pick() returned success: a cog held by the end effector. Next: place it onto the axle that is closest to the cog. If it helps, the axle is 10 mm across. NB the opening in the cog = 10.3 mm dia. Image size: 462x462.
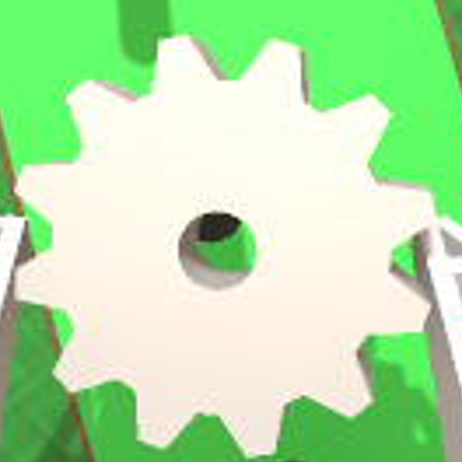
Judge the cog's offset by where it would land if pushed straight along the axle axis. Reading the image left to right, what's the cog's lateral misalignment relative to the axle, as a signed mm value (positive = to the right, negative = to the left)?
+3.2 mm
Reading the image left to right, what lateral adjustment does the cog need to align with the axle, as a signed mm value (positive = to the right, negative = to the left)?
-3.2 mm
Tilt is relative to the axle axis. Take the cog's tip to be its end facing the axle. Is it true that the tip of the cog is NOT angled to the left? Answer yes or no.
yes
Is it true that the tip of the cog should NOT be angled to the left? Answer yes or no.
no
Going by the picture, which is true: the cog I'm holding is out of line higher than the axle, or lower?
lower
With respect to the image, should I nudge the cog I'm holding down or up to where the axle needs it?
up
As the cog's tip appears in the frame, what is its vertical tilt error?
Tip tilted up
